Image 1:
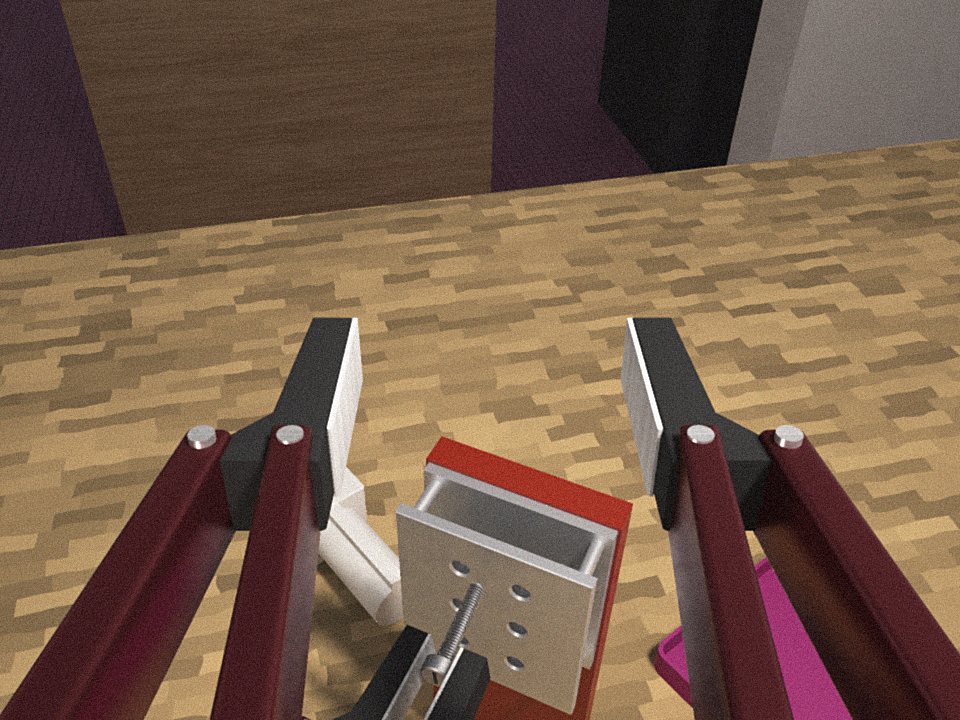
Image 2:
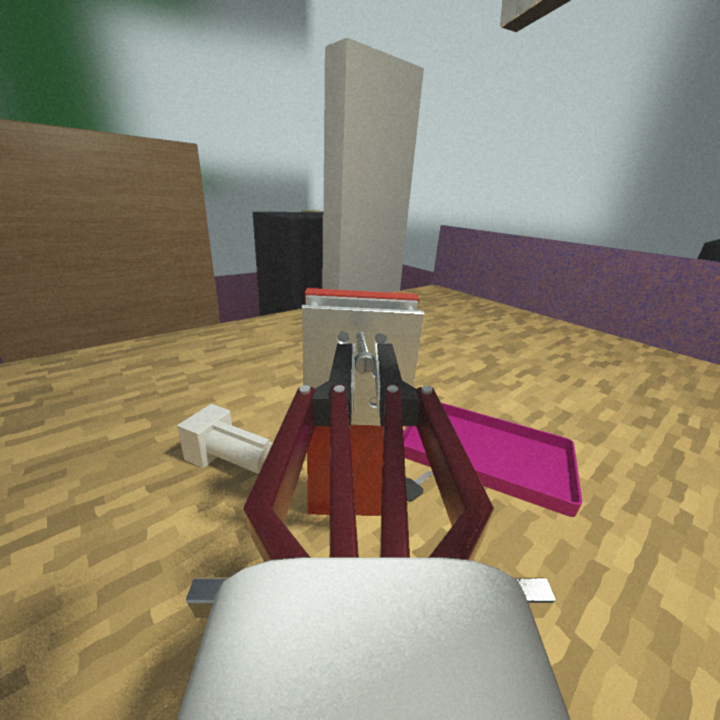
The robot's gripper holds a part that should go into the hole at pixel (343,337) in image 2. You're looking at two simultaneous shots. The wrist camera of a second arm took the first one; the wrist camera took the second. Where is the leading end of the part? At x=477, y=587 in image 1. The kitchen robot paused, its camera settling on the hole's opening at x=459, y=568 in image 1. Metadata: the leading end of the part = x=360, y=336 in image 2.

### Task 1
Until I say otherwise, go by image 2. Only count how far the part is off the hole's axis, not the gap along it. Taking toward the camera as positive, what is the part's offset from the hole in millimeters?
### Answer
4.2 mm
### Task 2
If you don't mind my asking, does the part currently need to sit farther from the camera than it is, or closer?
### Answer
farther
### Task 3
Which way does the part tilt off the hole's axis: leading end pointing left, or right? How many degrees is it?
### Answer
Left, 3 deg
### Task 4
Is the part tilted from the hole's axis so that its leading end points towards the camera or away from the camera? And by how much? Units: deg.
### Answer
Towards, 2 deg
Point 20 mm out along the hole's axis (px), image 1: x=435, y=610
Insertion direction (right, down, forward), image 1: [0.42, -0.59, 0.69]
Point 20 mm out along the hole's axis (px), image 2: x=342, y=350
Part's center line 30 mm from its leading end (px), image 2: x=364, y=358
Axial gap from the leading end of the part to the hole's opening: 7.5 mm
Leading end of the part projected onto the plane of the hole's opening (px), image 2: x=360, y=331
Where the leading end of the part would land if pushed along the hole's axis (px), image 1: x=485, y=571
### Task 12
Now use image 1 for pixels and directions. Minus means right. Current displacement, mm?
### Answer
-9.0 mm
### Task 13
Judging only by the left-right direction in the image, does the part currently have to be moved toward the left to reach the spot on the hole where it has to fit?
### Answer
Yes
